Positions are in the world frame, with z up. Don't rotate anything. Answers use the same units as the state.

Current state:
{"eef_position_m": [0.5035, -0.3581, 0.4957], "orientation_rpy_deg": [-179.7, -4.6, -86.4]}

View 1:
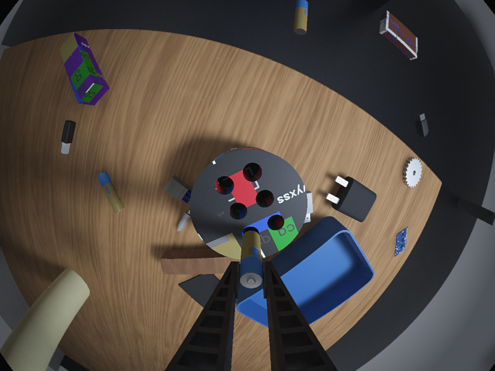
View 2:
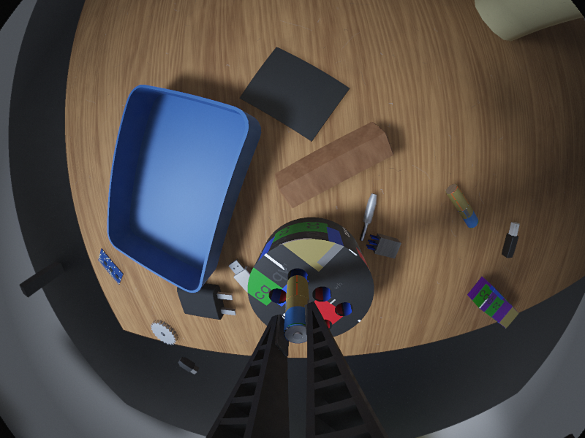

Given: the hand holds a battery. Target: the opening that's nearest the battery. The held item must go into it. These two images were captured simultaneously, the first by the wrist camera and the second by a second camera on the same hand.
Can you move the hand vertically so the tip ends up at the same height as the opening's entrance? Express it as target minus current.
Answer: [0.0000, 0.0000, -0.0079]
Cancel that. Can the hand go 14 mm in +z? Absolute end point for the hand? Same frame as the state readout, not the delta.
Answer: [0.5035, -0.3581, 0.5097]
